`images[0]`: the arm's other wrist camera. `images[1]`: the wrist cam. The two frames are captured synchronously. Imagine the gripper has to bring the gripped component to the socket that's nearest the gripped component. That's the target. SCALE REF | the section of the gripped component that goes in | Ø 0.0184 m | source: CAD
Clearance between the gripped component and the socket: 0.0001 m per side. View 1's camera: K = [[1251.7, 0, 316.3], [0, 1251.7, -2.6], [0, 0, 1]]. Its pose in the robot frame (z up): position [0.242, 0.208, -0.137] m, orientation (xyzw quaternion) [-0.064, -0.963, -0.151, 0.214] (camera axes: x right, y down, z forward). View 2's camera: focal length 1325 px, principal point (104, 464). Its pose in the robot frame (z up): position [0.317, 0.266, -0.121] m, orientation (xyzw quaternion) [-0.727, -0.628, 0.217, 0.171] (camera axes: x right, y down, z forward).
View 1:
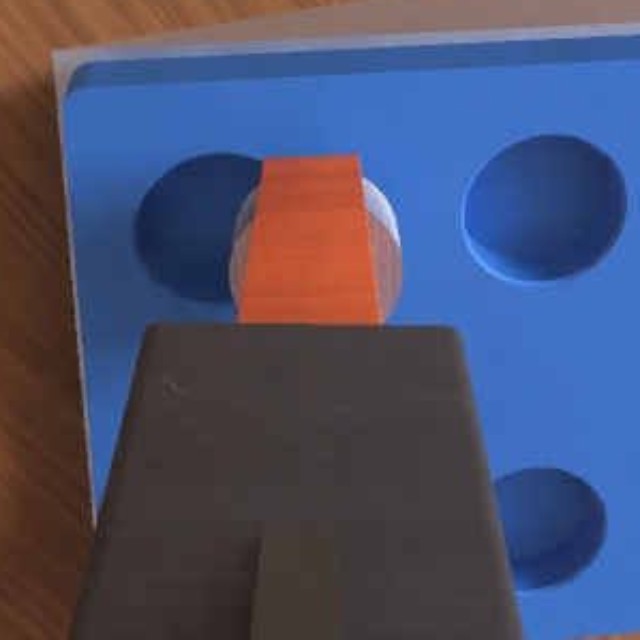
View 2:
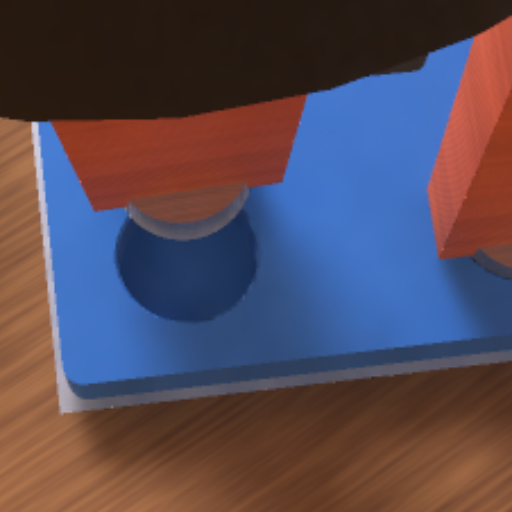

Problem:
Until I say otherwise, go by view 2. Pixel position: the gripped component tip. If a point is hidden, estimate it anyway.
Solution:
(183, 175)
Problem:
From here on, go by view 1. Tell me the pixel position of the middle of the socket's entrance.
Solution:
(219, 231)
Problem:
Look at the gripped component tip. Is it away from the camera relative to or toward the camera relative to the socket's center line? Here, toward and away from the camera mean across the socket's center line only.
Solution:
Away
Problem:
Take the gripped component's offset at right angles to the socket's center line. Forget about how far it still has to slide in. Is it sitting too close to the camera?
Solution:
No
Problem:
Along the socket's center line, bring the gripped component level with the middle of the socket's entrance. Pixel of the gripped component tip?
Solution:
(315, 231)
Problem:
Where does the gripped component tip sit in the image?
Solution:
(316, 235)
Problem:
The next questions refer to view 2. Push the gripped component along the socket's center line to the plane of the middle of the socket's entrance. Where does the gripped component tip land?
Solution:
(183, 178)
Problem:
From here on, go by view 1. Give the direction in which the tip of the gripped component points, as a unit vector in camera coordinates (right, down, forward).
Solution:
[0.00, -0.27, 0.96]
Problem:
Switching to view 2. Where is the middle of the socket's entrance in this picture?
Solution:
(187, 254)
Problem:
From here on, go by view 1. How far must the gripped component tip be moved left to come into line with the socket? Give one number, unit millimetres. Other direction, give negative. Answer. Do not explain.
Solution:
10.7
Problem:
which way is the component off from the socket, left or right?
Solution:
right
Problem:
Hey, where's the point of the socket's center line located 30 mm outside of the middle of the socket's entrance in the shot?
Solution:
(226, 391)
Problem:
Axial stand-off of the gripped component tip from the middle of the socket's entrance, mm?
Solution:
1.0 mm
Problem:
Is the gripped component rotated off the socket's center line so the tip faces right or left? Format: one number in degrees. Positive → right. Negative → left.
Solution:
5
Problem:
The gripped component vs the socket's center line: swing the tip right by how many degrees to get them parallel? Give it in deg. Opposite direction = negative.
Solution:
-5
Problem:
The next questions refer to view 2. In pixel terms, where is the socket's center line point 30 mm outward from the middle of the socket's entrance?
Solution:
(185, 158)
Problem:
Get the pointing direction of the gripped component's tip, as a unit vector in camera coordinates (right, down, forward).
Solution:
[0.09, 0.10, 0.99]
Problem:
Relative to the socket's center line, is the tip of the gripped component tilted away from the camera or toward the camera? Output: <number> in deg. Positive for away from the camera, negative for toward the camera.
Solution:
6
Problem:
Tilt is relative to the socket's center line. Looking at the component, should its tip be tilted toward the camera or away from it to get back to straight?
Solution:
toward
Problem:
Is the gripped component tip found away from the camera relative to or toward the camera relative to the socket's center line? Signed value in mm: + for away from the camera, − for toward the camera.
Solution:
10.8
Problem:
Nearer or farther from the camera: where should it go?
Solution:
nearer
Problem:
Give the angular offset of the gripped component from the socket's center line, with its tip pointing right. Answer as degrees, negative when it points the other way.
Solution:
1
